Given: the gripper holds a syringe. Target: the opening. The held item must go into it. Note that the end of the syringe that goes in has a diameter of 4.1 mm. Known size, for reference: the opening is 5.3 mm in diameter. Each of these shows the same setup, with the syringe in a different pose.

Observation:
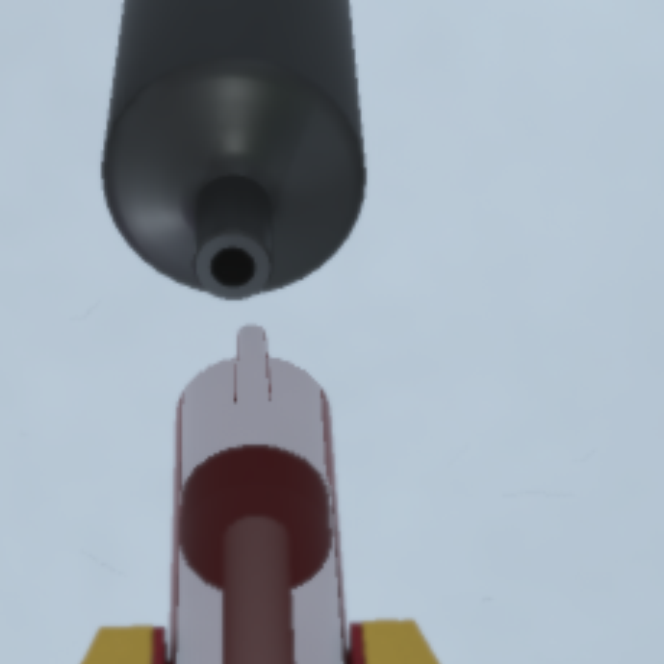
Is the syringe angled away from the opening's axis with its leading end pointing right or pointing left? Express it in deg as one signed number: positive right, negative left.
-1

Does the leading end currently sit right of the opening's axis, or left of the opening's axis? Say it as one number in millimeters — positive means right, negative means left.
2.2

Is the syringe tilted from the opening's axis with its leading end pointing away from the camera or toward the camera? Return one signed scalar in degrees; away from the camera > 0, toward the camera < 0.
-2

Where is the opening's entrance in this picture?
(232, 267)

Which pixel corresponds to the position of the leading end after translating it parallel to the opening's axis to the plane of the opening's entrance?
(251, 294)

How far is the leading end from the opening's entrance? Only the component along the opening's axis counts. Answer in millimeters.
8.8 mm

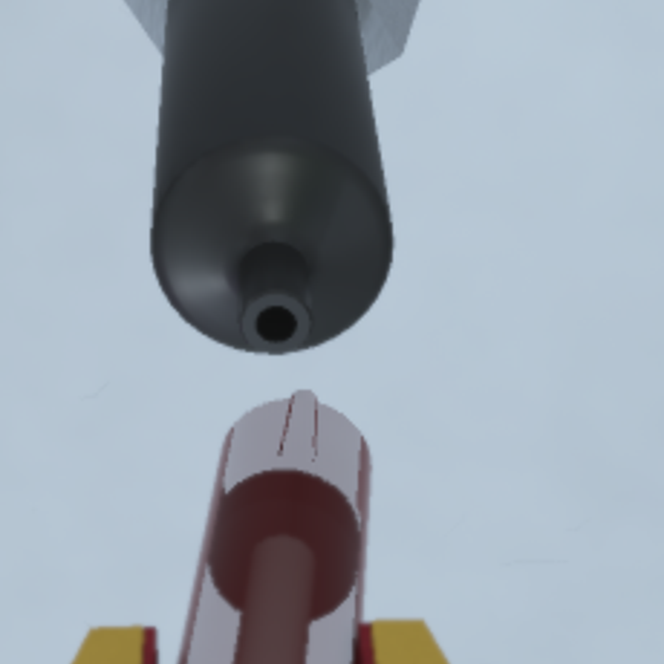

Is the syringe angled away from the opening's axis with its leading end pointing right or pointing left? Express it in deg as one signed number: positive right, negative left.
5

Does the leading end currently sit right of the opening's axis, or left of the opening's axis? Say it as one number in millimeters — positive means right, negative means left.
2.9

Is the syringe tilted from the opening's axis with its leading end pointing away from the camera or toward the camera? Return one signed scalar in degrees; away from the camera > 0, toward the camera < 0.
5

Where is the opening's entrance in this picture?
(276, 324)

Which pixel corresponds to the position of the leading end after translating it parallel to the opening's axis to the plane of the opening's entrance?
(298, 314)

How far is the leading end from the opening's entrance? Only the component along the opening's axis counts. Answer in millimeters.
20.5 mm

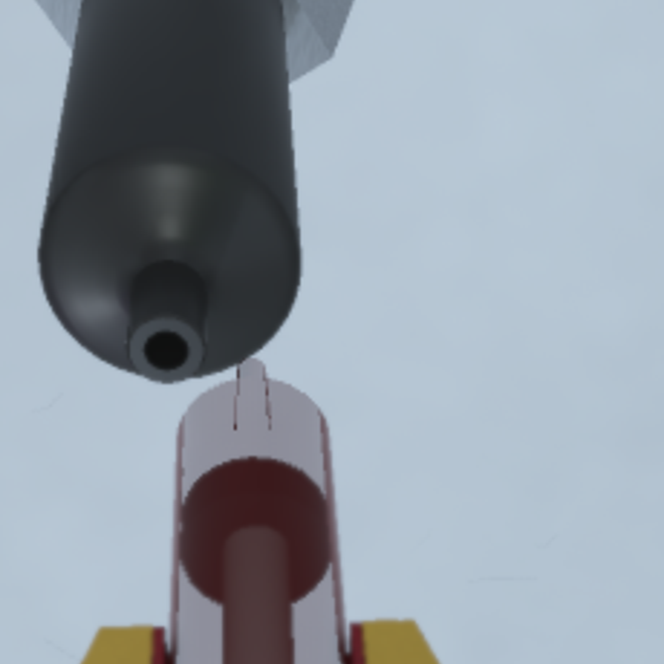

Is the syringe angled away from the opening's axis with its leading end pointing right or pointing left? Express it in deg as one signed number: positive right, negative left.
0

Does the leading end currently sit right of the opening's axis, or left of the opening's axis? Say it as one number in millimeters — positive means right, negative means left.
9.9

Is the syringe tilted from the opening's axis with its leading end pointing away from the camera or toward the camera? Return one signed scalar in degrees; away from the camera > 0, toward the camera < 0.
0

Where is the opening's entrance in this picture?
(166, 350)

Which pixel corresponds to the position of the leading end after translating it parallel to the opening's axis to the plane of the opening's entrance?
(251, 354)

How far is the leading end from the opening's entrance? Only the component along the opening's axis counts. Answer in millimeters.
3.5 mm

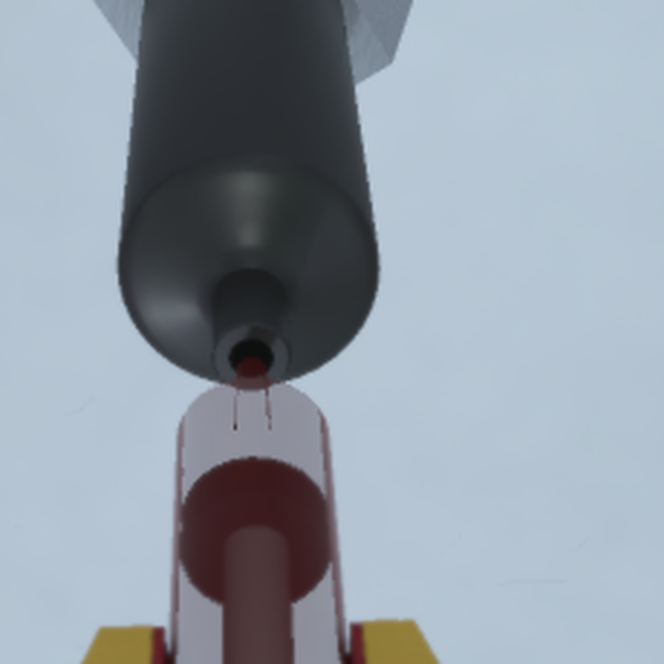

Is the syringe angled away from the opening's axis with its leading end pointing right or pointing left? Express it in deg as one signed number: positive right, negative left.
0

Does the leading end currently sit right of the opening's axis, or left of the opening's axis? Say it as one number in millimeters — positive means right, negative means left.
0.0

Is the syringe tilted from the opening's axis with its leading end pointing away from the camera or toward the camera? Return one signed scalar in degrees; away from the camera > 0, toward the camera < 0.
0

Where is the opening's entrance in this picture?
(251, 358)

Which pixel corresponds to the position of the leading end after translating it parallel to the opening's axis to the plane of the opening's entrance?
(251, 358)

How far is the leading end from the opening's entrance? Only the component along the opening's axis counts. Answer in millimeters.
2.6 mm

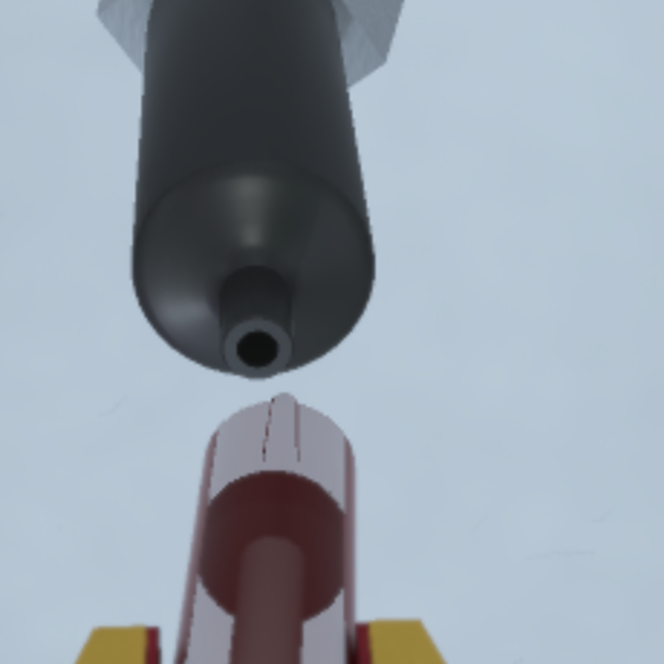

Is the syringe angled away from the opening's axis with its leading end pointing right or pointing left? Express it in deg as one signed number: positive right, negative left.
4

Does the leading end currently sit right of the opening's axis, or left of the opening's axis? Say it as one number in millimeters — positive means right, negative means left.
2.8

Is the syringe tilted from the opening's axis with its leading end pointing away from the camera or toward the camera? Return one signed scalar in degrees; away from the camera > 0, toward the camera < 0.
5

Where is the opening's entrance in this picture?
(257, 349)

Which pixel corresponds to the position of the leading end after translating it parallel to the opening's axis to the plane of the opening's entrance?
(279, 328)

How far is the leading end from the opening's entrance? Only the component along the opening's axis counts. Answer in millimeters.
17.8 mm

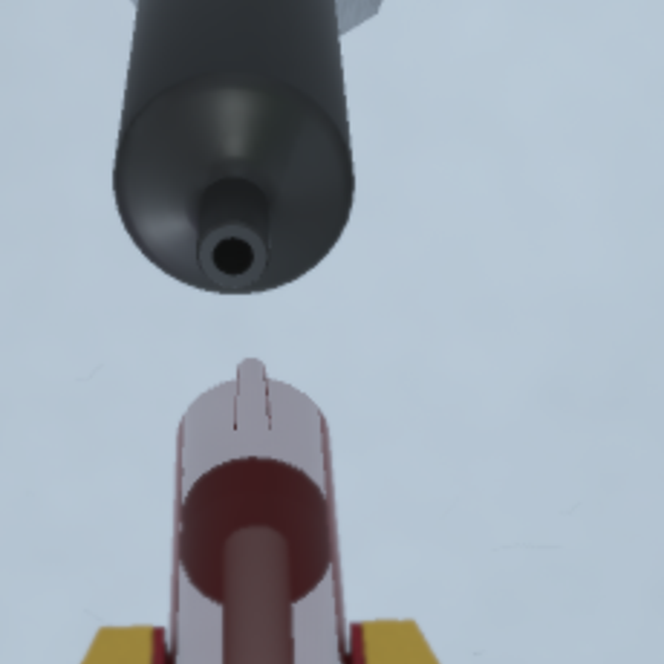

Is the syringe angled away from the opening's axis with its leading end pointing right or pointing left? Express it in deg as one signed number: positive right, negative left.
-1

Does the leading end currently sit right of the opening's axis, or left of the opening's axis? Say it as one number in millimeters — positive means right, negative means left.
2.3

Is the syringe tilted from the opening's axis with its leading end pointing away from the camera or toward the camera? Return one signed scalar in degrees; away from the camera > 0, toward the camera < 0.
0

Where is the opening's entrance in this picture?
(233, 256)

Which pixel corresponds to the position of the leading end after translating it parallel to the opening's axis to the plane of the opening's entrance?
(251, 260)

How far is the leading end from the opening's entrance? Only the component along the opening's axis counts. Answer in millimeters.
27.2 mm
